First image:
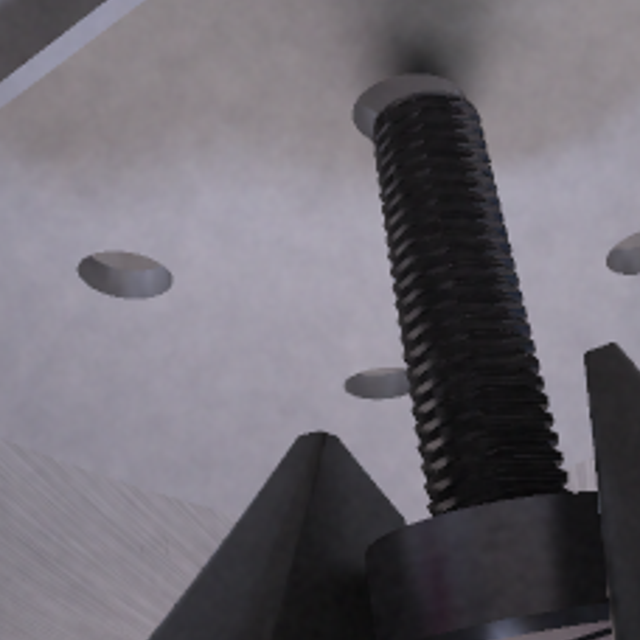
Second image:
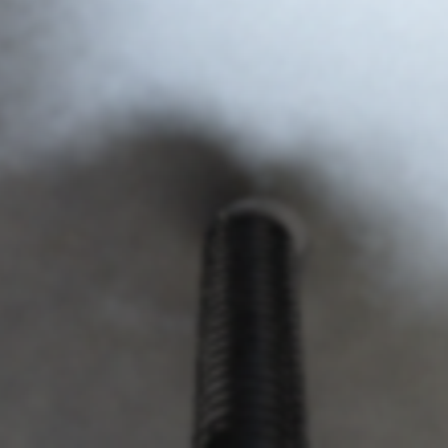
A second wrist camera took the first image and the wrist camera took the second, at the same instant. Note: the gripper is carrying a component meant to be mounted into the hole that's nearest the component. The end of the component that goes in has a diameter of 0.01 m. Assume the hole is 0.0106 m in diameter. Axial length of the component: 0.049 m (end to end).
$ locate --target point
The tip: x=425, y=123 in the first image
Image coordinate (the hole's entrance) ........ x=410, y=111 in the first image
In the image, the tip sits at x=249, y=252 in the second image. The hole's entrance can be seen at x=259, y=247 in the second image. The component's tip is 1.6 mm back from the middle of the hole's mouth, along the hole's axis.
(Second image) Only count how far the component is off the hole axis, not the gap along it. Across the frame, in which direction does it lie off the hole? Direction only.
left
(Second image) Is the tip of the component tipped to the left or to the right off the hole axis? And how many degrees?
Right, 1 degree
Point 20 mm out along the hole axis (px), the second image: x=265, y=385
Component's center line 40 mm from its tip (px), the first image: x=509, y=542
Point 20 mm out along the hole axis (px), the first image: x=440, y=297
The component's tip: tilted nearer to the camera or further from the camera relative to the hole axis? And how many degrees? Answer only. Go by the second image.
0 degrees
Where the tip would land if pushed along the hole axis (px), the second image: x=249, y=242
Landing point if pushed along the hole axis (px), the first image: x=423, y=110
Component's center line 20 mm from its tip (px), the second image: x=250, y=394
